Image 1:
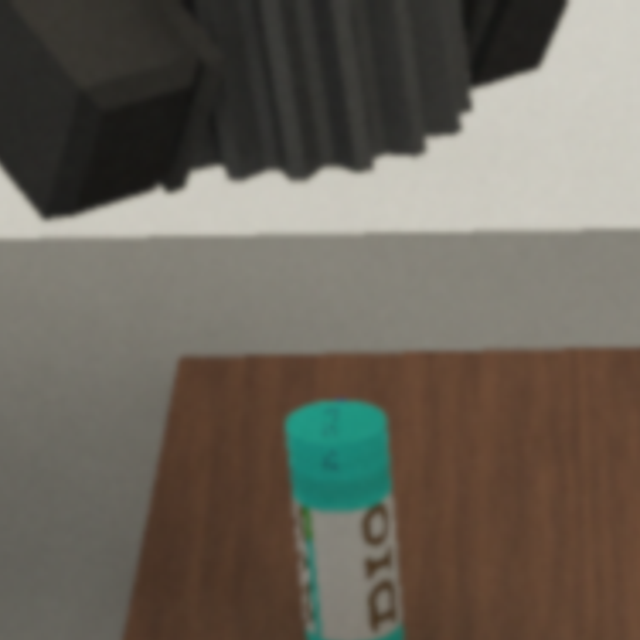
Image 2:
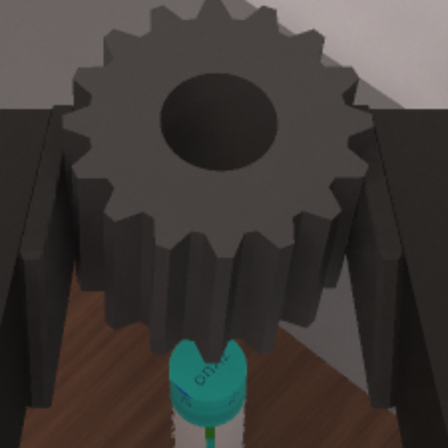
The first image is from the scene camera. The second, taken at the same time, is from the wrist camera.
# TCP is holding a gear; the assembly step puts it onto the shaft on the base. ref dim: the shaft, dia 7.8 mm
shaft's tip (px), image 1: [336, 422]
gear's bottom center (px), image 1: [310, 120]
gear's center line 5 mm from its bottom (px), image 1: [299, 55]
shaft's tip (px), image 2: [207, 366]
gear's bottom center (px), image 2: [206, 237]
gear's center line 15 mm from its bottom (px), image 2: [216, 146]
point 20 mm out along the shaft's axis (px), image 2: [207, 266]
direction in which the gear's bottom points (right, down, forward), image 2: [-0.05, 0.54, 0.84]
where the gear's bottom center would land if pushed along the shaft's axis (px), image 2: [207, 365]
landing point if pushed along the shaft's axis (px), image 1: [336, 422]

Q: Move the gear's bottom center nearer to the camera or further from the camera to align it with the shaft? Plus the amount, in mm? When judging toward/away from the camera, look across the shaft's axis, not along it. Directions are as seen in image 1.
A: 0 mm
